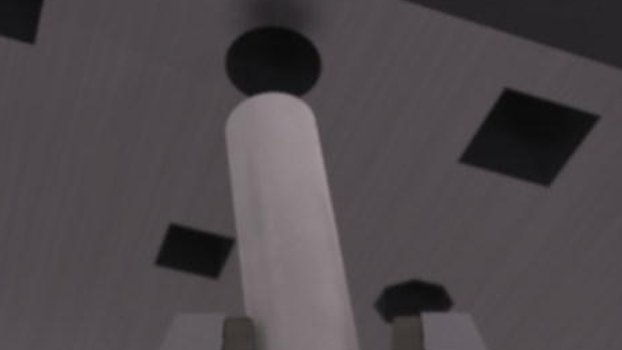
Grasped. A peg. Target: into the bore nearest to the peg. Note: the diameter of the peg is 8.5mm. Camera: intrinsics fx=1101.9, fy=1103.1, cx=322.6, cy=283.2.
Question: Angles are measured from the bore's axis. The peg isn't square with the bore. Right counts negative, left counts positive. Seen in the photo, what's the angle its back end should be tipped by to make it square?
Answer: 8°
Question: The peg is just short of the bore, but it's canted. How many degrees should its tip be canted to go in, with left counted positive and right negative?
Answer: -8°
